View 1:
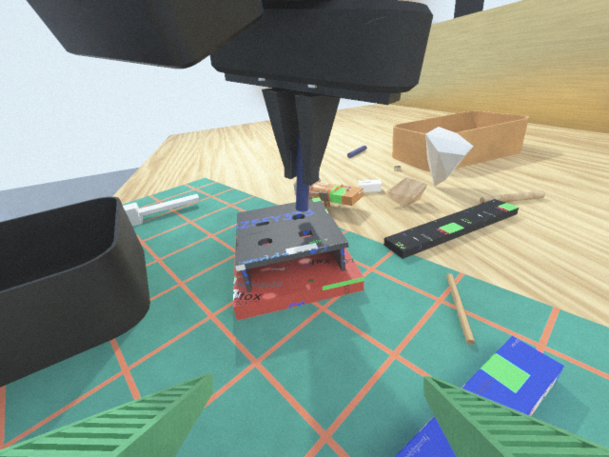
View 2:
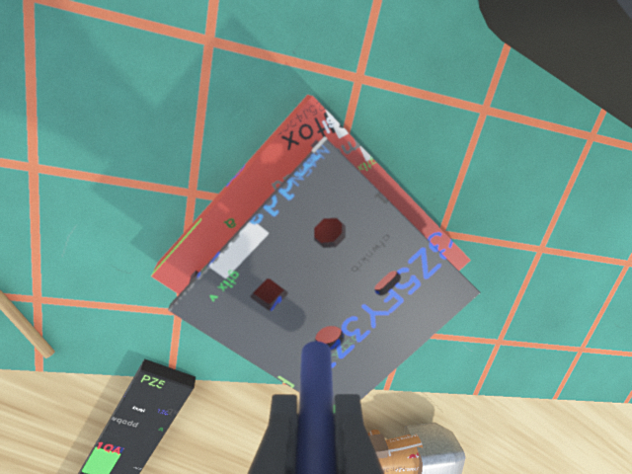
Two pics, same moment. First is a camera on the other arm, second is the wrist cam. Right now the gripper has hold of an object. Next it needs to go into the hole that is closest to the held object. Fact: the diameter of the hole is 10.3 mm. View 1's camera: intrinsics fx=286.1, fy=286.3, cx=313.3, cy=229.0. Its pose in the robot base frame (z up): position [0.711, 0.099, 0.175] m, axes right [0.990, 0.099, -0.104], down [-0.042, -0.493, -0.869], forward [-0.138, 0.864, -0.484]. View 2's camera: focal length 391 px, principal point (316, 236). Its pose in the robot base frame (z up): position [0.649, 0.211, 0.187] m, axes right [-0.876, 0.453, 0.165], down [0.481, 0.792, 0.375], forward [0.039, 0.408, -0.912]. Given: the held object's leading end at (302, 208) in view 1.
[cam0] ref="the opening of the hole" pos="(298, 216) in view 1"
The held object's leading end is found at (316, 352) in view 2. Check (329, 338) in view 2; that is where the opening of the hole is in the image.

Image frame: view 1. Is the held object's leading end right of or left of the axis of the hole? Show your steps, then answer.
Leading end at (302, 208), hole at (298, 216)
Gap along the axis ≈ 9.3 mm
Pushed straight in, it lands at (303, 219)
Its miss has a component of 4.7 px right
Scale that way ≈ 1.27 px/mm
Offset = 4.7 / 1.27 = 3.7 mm
Final answer: right

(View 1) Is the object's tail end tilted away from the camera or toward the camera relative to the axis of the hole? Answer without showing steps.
toward

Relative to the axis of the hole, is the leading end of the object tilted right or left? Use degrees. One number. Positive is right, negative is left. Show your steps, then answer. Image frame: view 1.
Leading end at (302, 208)
30 mm back along its center line: (303, 171)
If it were straight, that would be at (296, 170)
The difference has a component of 6.3 px right
At about 1.41 px/mm, that's 6.3 / 1.41 = 4.5 mm
Its tail end leans asin(4.5 / 30) = 9° that way, so its leading end points left
Final answer: -9

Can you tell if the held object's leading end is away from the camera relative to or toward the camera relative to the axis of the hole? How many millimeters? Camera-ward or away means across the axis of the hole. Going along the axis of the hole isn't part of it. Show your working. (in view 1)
View 1: leading end at (302, 208), hole at (298, 216)
View 2: leading end at (316, 352), hole at (329, 338)
Let g be the gap along the axis, d the offset away from view 1's camera, and s the offset to the right in view 1
s ≈ 3.7 mm
In view 1 it looks 5.9 mm out along the axis: 0.9 g + 0.44 d = 5.9
In view 2 it looks 2.9 mm out along the axis: 0.62 g + 0.72 d + 0.31 s = 2.9
Solving: g = 9.3 mm, d = -5.5 mm
Final answer: toward, 5.5 mm
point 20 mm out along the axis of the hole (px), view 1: (295, 193)
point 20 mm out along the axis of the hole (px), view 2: (342, 378)
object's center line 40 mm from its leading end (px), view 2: (315, 467)
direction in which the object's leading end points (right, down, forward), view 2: [0.00, -0.41, 0.91]
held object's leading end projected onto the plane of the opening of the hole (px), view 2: (311, 335)

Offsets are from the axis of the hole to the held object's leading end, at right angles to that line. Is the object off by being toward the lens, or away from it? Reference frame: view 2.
Toward the lens, 3.6 mm.

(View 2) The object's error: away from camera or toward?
Toward the camera.
